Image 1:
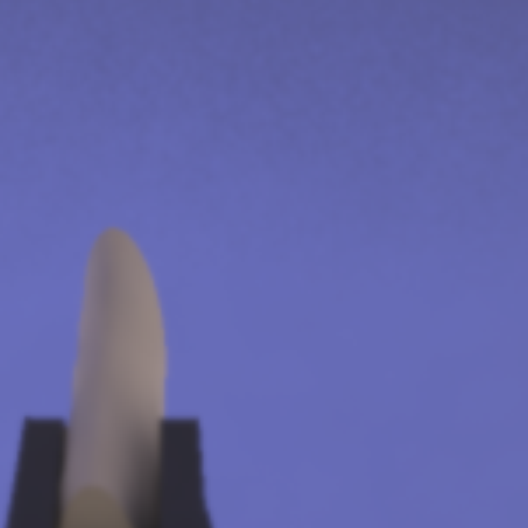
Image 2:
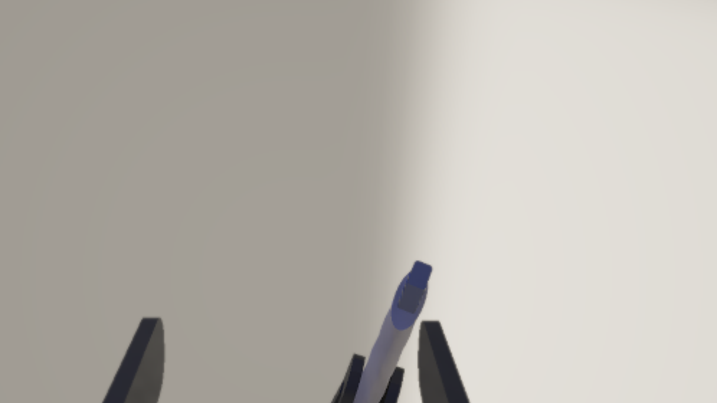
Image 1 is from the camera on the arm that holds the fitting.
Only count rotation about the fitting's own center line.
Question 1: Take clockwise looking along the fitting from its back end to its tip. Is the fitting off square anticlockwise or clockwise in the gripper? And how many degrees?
7° anticlockwise

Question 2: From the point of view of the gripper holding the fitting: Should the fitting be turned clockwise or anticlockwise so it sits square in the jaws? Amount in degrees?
7° clockwise

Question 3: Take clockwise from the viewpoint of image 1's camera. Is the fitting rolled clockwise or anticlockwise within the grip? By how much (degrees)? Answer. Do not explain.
7° anticlockwise

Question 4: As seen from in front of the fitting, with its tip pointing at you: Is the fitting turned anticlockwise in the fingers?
no
